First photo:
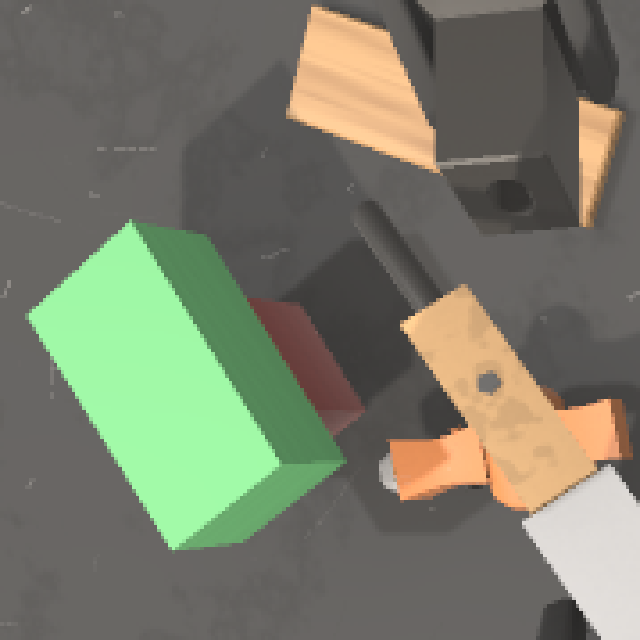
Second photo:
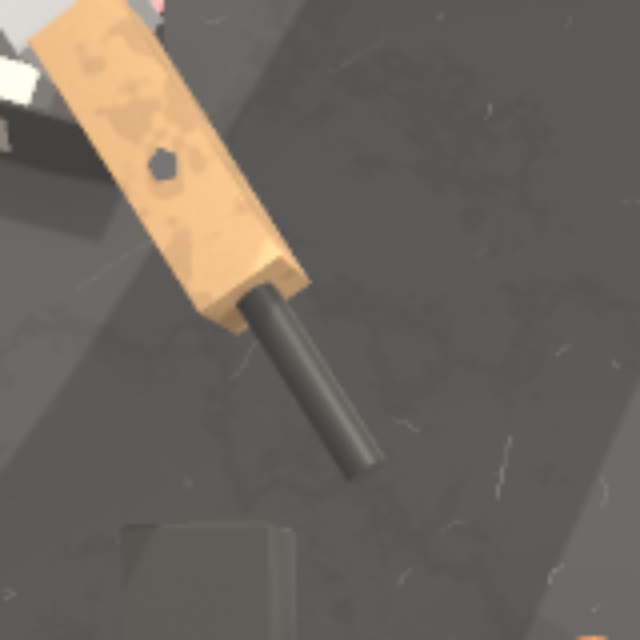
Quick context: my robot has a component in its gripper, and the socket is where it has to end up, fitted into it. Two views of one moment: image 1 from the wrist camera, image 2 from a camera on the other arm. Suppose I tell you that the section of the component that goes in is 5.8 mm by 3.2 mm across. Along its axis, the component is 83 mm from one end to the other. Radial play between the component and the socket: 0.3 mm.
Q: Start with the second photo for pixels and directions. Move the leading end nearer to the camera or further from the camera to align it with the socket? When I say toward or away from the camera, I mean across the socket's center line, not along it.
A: further

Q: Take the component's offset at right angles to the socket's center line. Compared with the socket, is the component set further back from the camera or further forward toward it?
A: Further forward

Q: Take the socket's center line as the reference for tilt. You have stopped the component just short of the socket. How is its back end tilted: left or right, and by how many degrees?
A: Left, 31.3°

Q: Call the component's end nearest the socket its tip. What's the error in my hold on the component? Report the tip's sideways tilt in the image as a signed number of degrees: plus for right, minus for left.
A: 31.3°

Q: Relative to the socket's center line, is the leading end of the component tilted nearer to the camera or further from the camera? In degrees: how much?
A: nearer, 5.3°

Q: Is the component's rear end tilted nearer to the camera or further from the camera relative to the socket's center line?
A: further
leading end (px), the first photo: (370, 219)
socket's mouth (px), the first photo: (511, 198)
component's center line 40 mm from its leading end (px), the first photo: (586, 525)
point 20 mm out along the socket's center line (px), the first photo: (514, 378)
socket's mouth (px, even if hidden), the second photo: (212, 526)
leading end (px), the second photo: (367, 472)
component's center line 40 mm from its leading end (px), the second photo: (82, 19)
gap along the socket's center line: 3.6 mm
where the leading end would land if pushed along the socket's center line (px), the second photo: (368, 520)
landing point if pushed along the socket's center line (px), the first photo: (370, 186)

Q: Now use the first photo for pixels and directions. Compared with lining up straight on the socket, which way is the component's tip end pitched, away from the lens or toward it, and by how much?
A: Away from the lens, 11.7°

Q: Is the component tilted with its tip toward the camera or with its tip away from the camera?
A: It's tilted 11.7° with its tip away from the camera.
